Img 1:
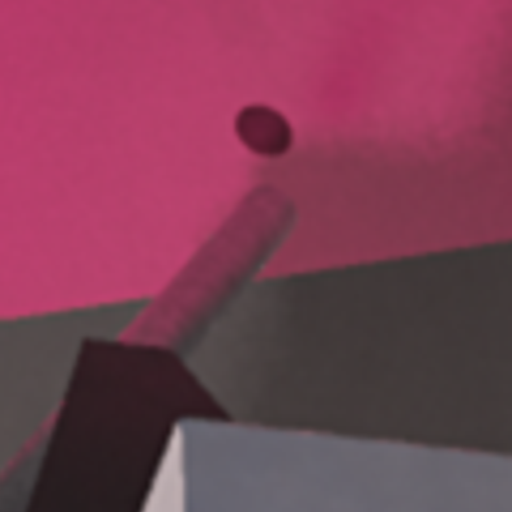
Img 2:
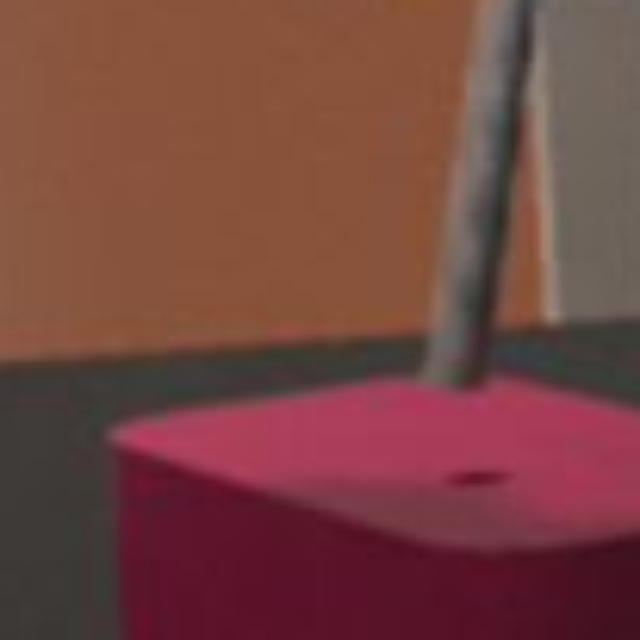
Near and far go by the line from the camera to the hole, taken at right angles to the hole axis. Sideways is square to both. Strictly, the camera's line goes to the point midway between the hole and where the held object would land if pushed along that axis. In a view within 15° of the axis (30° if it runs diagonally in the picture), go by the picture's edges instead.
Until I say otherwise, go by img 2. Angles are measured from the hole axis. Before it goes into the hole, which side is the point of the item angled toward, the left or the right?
It's angled toward the left.
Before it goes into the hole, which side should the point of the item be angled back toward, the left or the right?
It should be angled back toward the right.
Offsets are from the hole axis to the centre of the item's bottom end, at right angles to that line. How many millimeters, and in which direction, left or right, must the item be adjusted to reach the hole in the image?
1 mm, right
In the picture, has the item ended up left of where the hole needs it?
Yes
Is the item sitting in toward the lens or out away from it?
in
